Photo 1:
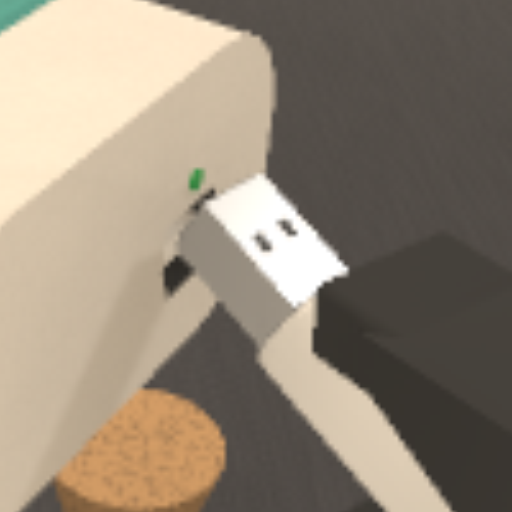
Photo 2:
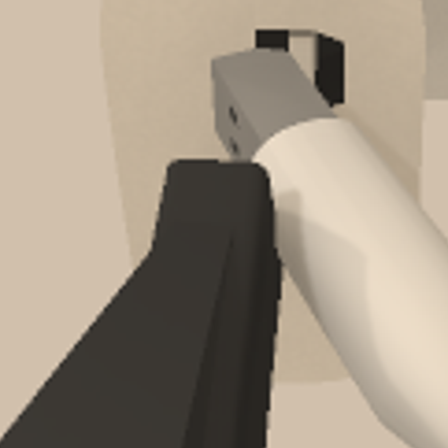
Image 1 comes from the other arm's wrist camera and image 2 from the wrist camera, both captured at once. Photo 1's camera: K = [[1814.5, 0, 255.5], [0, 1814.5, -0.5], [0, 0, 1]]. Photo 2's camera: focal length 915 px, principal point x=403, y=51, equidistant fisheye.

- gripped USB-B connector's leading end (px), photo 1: x=212, y=211
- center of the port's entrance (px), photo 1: x=187, y=245
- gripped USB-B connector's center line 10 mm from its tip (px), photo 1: x=288, y=297
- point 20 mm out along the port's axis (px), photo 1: x=394, y=323
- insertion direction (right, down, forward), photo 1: [-0.89, -0.28, 0.37]
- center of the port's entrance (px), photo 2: x=300, y=72
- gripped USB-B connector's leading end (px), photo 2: x=250, y=84
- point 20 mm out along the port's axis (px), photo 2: x=288, y=193
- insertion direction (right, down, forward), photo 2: [-0.05, -0.41, 0.91]
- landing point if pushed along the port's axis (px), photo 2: x=252, y=74
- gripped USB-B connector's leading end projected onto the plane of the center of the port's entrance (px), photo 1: x=191, y=203

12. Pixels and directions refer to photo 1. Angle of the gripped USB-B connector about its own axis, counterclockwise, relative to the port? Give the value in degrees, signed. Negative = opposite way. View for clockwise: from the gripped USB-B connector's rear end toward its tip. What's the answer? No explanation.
0

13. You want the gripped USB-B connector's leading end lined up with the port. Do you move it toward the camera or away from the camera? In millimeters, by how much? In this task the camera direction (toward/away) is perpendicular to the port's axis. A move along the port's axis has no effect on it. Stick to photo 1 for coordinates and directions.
2.7 mm away

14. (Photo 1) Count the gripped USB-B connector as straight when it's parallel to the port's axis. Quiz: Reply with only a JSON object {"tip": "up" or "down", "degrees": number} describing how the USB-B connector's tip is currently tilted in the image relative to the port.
{"tip": "up", "degrees": 28}

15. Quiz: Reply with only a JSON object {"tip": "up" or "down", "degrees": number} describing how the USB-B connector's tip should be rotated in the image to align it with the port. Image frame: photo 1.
{"tip": "down", "degrees": 28}

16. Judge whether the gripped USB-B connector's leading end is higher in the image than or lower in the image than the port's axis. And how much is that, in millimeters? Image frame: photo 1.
3.5 mm higher

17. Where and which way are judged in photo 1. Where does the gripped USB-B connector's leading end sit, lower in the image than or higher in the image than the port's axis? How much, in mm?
3.5 mm higher
